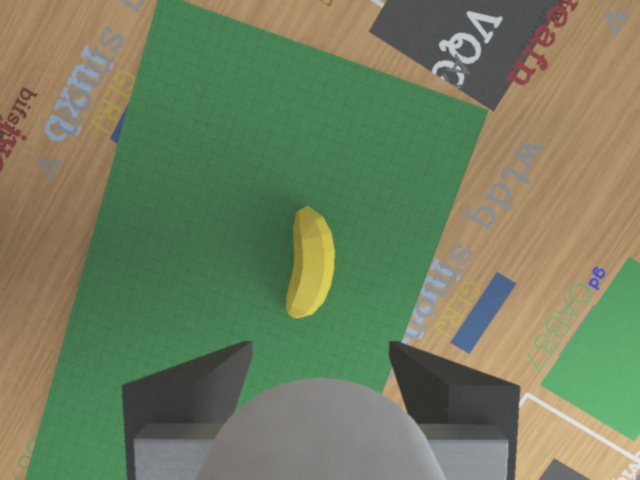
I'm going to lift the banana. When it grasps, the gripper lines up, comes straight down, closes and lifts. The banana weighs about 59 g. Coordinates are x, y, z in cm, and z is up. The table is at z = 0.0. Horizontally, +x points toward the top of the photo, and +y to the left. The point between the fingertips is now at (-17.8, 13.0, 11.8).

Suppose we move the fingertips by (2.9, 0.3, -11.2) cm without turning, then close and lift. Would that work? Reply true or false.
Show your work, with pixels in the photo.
Open fingertips: (280, 258) and (354, 258)
Their height above the table: 0.6 cm
Way in: clear.
The fingers overlap it by 2.5 cm from their tips.
Width at the pads: 3.5 cm
Once gripped, the pads press on it about 5° from head-on.
Weight: about 59 g
Center of mass: (310, 265), 0.6 cm horizontally from the middle of where it's gripped
The pads can hold that.
Answer: true
